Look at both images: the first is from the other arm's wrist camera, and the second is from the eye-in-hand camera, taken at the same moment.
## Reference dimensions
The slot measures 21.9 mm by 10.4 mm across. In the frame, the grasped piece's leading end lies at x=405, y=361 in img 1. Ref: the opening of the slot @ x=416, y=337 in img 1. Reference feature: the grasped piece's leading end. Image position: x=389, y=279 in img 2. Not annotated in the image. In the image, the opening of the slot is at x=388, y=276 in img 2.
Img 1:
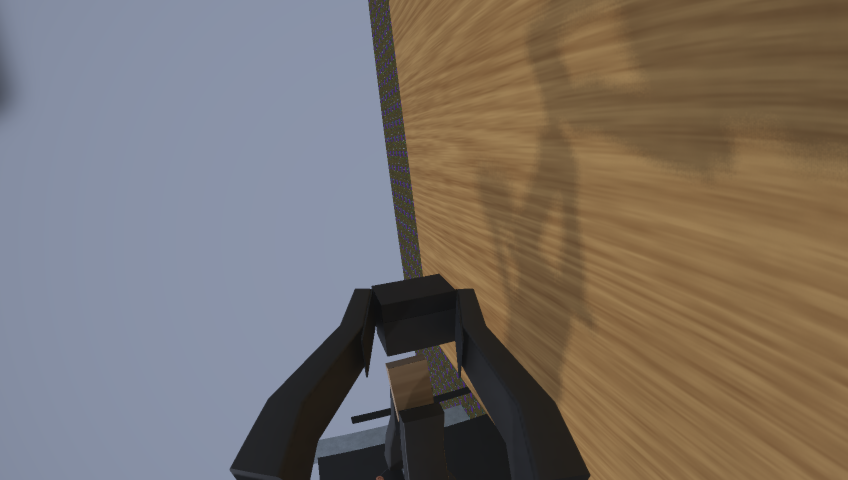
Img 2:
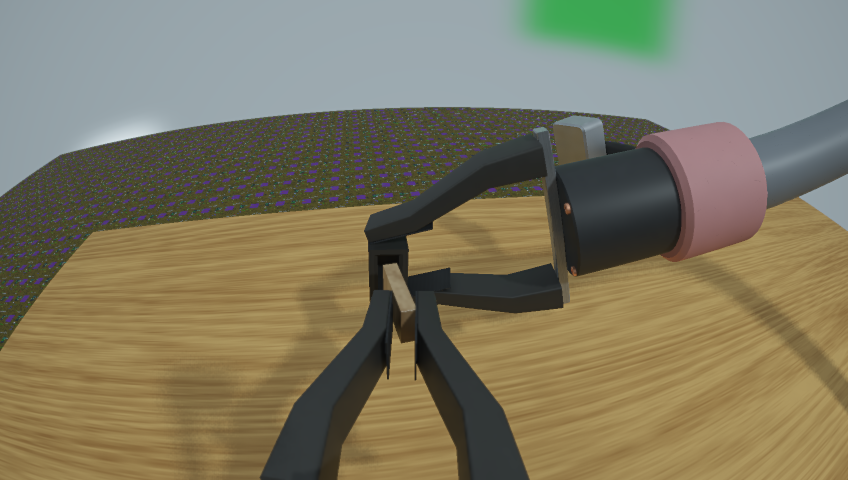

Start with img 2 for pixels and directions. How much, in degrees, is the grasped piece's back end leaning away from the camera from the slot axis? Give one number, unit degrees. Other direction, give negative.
3.3
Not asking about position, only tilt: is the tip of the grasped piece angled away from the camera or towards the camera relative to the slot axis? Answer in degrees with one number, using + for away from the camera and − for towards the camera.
-3.3
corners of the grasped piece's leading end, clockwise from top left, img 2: x=382, y=264, x=396, y=263, x=396, y=293, x=383, y=295
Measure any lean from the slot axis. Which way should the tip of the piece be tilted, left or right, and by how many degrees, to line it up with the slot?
Right, 9.9 degrees
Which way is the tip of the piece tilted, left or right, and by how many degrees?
Left, 9.9 degrees
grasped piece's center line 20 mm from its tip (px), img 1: x=412, y=398
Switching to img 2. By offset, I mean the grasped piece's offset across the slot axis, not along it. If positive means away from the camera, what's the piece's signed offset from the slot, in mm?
-5.8 mm
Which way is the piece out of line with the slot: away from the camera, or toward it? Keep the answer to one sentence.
It is out of line toward the camera.
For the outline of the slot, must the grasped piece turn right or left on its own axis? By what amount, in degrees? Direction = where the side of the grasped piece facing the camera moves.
right, 1.2 degrees
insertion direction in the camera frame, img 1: [-0.06, -0.95, -0.30]
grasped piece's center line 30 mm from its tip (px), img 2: x=407, y=323
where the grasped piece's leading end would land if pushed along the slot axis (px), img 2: x=388, y=266
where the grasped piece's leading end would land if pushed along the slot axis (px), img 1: x=403, y=340
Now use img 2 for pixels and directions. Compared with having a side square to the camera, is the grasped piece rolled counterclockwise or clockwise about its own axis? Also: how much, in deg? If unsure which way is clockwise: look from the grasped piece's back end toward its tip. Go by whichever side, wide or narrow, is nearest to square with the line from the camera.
clockwise, 16.2 degrees
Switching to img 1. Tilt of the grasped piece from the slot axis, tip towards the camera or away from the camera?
away
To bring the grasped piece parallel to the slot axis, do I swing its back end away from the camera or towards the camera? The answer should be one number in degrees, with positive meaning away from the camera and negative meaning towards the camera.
9.2
